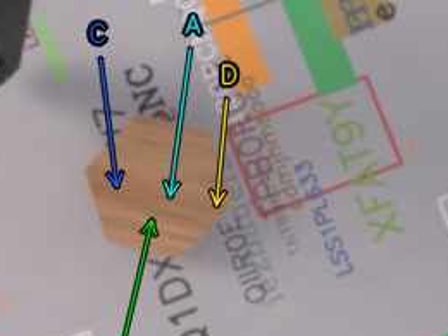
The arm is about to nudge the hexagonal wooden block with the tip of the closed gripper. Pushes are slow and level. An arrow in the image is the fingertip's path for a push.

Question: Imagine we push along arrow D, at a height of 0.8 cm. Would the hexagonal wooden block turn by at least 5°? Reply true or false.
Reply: true
